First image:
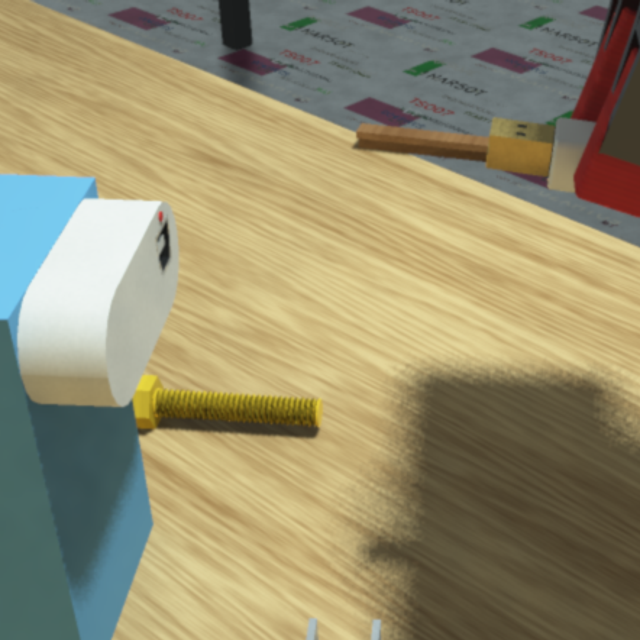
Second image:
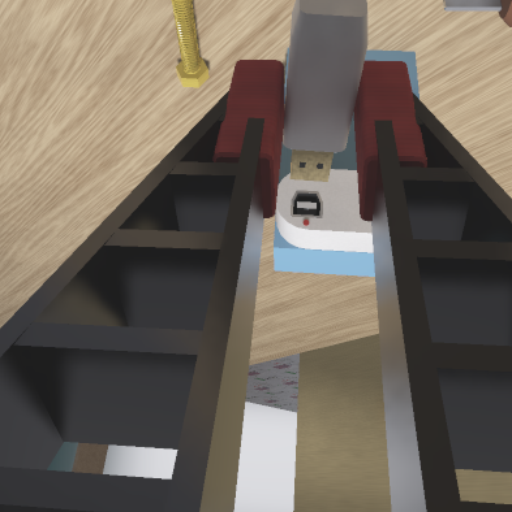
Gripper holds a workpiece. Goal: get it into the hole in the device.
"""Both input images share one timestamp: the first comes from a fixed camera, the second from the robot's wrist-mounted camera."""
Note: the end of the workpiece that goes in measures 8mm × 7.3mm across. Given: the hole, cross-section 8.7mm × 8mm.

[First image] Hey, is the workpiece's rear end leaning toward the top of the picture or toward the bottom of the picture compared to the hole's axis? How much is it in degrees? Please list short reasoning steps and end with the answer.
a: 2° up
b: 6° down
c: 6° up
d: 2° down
Leading end at (488, 143)
10 mm back along its center line: (541, 151)
If it were straight, that would be at (542, 145)
The difference has a component of 5.6 px toward the bottom of the picture
At about 5.45 px/mm, that's 5.6 / 5.45 = 1.0 mm
Its rear end leans asin(1.0 / 10) = 6° that way, so its leading end points toward the top of the picture
=> b
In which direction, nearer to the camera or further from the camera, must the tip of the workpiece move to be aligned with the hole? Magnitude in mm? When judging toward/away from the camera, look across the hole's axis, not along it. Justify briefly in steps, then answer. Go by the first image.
The first image: leading end at (488, 143), hole at (164, 247)
The second image: leading end at (309, 167), hole at (306, 204)
Let g be the gap along the axis, d the offset away from the first image's camera, and s the offset downward in the first image
s ≈ -22.0 mm
In the first image it looks 59.1 mm out along the axis: 0.97 g + 0.25 d + 0.01 s = 59.1
In the second image it looks 0.1 mm across the axis (right is positive): -0.9 d + 0.44 s = 0.1
Solving: g = 64.0 mm, d = -10.9 mm
=> Further, 10.9 mm
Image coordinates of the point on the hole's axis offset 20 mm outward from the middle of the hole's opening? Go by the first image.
(263, 250)
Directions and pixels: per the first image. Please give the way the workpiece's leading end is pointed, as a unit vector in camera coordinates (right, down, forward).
[-0.99, -0.14, 0.01]
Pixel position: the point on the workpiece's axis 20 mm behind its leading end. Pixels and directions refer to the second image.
(318, 105)
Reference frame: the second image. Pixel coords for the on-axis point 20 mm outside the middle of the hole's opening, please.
(308, 173)
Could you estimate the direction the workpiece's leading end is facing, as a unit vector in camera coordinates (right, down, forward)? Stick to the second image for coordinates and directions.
[-0.03, 0.64, 0.77]
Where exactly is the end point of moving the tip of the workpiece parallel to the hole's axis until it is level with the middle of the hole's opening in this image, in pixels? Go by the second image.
(303, 275)
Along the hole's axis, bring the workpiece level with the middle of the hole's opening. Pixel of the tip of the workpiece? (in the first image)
(148, 131)
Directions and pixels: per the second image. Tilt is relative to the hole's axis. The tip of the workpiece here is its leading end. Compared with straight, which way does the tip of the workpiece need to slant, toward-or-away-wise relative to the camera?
Away from the camera
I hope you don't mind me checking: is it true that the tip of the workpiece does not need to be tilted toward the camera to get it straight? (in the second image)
Yes
